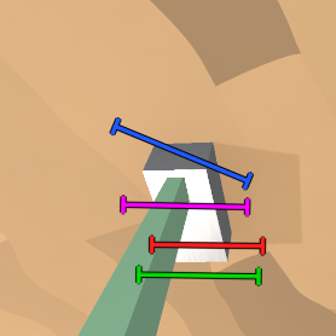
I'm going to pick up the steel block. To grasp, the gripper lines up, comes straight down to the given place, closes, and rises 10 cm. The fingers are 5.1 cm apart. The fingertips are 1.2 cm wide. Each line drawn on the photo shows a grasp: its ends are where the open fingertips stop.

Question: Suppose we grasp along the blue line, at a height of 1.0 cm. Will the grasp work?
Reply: No
